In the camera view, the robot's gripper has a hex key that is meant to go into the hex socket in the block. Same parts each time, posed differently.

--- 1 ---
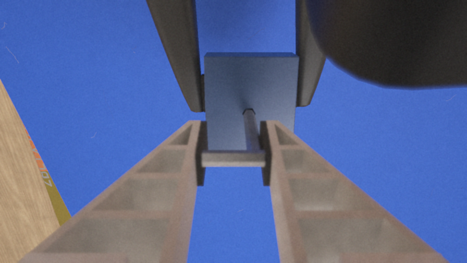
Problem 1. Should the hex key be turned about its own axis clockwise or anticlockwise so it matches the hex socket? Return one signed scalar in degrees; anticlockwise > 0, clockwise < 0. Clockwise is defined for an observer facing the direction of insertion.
0
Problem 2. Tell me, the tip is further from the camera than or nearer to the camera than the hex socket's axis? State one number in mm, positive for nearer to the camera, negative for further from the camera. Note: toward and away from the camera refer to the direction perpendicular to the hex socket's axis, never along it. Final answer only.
0.0
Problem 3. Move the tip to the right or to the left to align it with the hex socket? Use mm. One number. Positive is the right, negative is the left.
0.0
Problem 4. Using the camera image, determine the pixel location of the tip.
(249, 114)

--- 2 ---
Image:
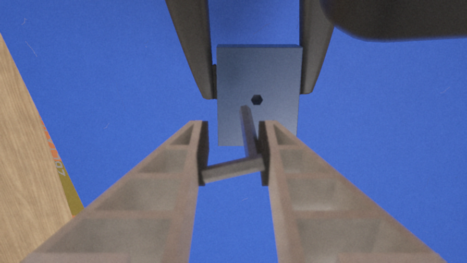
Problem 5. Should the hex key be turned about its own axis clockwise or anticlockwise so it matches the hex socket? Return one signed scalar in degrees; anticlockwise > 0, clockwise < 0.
-14
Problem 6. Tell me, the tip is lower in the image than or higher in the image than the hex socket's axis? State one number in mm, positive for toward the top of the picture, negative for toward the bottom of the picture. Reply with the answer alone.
-0.2
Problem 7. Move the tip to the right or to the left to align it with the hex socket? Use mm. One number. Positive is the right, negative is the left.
5.7
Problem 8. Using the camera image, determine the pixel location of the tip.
(244, 109)

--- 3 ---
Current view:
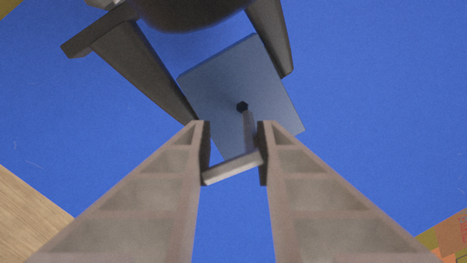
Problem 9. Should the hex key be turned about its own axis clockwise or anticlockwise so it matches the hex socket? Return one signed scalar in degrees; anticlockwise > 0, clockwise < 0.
5
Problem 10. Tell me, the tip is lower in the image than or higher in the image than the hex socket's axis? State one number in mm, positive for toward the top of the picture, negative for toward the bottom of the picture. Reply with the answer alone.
-2.3
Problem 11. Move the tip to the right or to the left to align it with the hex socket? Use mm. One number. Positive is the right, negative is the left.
-1.7
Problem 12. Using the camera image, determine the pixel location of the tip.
(247, 114)

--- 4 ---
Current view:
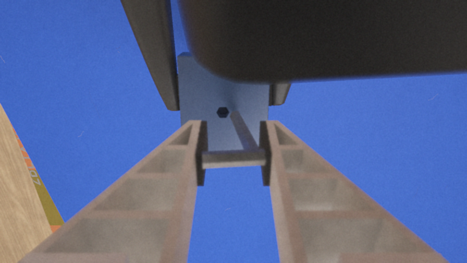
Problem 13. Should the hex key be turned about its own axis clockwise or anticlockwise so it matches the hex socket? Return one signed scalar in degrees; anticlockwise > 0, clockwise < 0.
0
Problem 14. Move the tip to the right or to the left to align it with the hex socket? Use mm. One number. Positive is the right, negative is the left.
-5.0
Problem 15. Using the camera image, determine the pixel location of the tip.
(235, 115)

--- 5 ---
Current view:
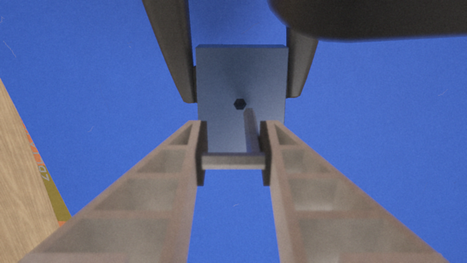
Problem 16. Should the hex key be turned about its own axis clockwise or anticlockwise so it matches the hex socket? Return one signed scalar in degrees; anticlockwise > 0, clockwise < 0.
0
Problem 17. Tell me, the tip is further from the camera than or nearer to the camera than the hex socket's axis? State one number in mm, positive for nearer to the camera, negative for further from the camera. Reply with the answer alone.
-2.4
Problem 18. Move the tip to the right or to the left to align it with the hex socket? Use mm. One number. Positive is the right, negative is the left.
-3.2
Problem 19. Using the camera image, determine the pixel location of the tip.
(249, 112)

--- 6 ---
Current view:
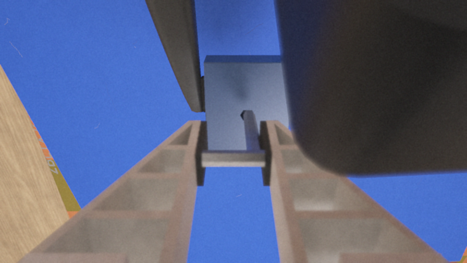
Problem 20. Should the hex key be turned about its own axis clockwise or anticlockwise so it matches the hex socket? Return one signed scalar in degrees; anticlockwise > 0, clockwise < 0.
0
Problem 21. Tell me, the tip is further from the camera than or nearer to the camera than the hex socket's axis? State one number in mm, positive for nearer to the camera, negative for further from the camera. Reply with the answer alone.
3.4
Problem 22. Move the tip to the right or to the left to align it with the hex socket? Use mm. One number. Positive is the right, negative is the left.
-1.1
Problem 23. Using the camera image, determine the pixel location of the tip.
(249, 114)

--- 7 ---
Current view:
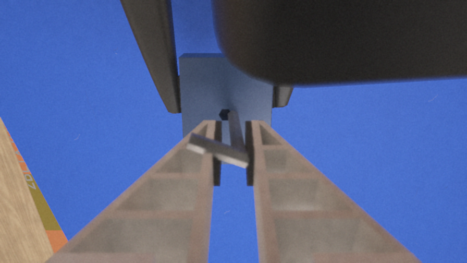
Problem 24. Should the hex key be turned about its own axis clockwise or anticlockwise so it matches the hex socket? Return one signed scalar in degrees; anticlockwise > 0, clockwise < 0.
21
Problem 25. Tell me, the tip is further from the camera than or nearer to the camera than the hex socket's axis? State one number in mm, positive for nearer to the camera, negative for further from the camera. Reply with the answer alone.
-0.1
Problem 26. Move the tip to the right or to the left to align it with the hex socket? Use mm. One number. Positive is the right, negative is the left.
-3.0
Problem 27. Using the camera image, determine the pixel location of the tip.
(233, 115)

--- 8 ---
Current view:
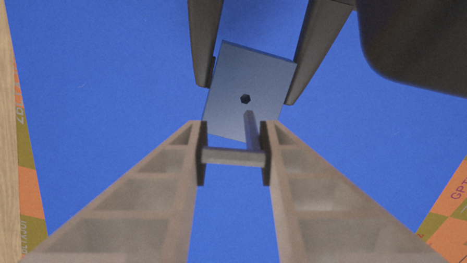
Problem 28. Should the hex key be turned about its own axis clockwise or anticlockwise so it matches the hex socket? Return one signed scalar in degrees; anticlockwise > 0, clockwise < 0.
-11
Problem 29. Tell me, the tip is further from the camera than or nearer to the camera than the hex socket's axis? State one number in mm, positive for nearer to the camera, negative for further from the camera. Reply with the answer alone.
1.3
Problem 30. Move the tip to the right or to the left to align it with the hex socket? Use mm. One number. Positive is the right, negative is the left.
0.7
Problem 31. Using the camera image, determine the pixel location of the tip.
(249, 114)
